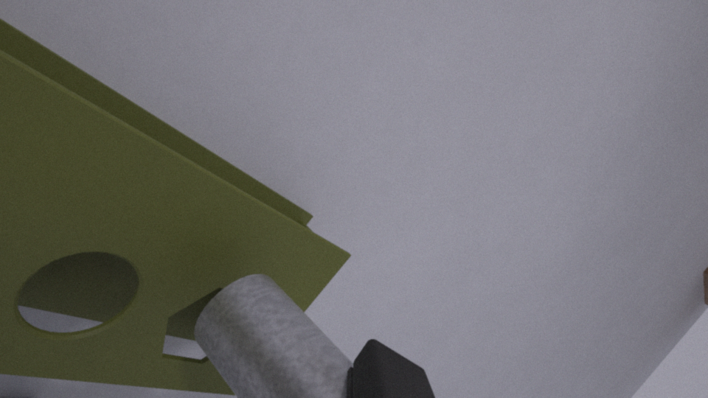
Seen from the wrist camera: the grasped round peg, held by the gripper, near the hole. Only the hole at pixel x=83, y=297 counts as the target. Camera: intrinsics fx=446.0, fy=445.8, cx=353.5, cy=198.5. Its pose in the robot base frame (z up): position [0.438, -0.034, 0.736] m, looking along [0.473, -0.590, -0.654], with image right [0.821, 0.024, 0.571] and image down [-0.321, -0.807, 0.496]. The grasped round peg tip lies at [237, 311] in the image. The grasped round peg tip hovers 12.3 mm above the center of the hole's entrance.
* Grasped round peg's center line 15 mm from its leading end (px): [274, 354]
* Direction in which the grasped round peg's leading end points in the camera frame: [-0.68, -0.52, 0.51]
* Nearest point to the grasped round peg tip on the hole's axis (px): [94, 337]
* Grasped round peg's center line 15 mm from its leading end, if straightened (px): [264, 356]
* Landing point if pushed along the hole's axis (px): [218, 279]
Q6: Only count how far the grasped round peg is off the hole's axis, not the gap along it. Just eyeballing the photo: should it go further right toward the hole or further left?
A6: It should go further left.
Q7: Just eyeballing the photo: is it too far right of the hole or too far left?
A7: It's too far right.
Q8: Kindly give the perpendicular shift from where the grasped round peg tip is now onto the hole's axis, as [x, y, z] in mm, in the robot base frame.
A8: [-28.2, 11.1, 0.0]
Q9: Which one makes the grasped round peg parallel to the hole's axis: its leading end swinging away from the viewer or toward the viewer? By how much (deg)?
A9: 6° away
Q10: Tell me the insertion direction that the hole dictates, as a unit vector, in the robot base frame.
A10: [0.00, 0.00, -1.00]
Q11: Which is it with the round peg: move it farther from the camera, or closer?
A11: Move it closer to the camera, 12.8 mm.
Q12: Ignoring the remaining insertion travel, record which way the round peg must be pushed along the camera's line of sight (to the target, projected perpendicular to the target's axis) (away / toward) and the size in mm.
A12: Toward, 12.8 mm
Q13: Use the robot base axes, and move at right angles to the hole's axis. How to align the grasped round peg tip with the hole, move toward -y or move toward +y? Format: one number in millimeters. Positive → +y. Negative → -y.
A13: 11.1
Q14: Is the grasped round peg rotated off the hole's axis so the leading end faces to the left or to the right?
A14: Left
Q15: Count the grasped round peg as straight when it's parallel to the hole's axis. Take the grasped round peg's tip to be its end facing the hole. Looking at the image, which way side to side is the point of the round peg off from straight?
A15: Left
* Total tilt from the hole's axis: 11°
